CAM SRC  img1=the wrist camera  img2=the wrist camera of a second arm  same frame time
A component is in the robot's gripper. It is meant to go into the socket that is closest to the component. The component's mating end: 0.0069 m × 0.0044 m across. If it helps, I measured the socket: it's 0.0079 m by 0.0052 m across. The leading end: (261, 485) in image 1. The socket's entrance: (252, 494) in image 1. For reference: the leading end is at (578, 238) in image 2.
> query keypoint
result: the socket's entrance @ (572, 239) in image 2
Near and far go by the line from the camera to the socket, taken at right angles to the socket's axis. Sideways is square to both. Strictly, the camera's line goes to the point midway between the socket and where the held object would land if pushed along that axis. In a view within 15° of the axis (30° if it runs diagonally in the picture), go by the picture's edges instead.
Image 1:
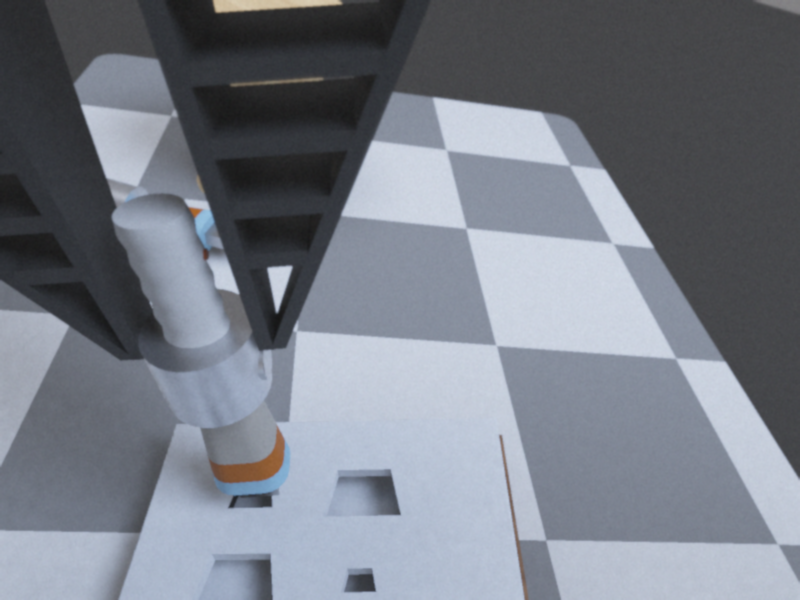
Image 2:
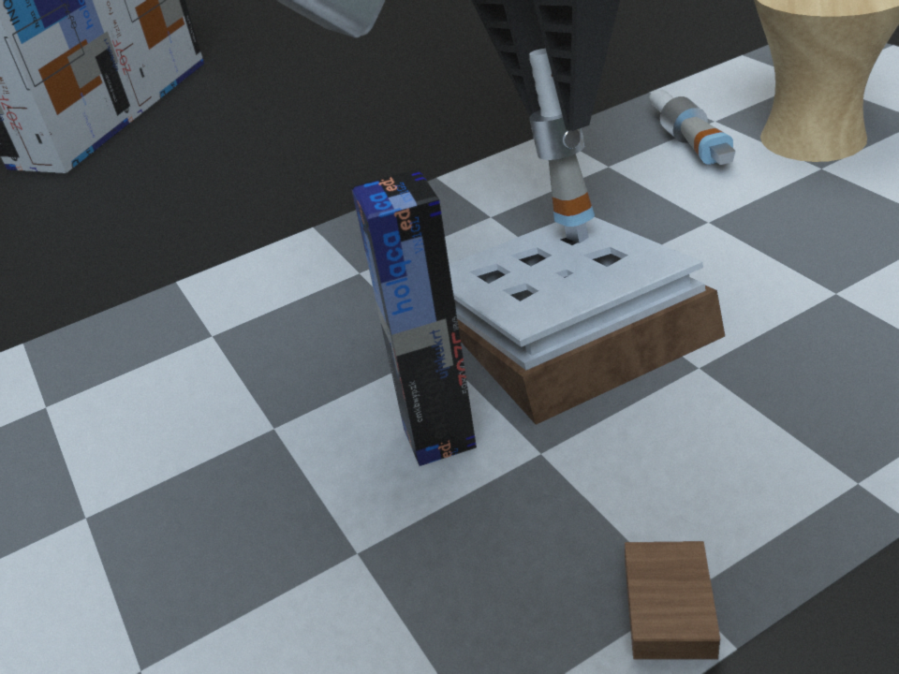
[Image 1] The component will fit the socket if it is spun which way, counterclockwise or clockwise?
clockwise
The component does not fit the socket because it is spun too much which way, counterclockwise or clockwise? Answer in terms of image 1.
counterclockwise
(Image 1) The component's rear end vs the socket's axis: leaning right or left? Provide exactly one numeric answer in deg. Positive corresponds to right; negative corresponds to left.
-0.8
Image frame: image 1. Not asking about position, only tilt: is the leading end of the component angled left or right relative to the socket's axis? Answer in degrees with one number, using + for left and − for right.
-0.8
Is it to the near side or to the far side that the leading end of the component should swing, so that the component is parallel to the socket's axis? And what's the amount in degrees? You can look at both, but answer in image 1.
near side, 2.1°
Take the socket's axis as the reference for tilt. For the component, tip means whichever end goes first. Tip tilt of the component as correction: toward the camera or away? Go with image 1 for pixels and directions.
As correction, the tip should be tilted 2.1° toward the camera.
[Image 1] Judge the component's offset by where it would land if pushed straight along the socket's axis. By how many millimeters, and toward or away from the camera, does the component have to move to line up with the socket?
0.6 mm toward the camera.
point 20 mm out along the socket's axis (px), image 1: (226, 428)
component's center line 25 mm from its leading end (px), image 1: (228, 404)
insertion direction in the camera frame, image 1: [0.04, 0.74, 0.68]
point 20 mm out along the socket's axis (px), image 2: (562, 181)
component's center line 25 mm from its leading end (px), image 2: (563, 165)
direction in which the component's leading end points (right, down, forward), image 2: [0.25, 0.85, 0.47]
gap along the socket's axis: 0.2 mm
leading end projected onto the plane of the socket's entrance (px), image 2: (578, 239)
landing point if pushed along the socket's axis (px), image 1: (262, 486)
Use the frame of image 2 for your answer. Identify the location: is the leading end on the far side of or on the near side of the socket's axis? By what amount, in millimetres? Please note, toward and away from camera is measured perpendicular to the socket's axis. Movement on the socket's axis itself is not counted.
near side, 0.5 mm
